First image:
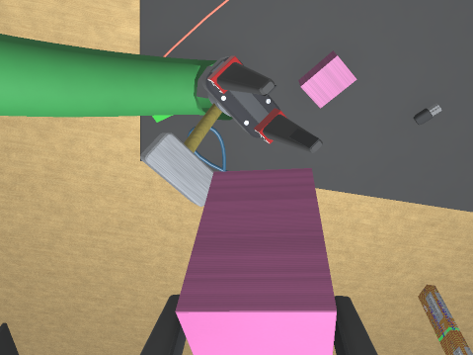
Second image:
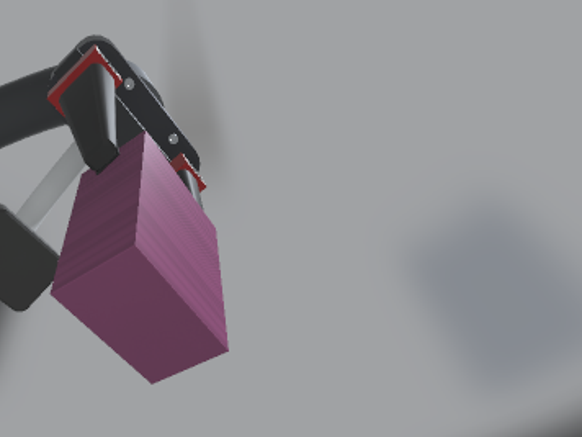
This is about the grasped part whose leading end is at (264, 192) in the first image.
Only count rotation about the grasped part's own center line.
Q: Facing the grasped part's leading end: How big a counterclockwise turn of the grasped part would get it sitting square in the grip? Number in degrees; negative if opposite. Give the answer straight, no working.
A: 4.8
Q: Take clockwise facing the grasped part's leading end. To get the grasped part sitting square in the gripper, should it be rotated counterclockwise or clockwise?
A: Counterclockwise
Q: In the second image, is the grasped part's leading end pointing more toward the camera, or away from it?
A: Toward
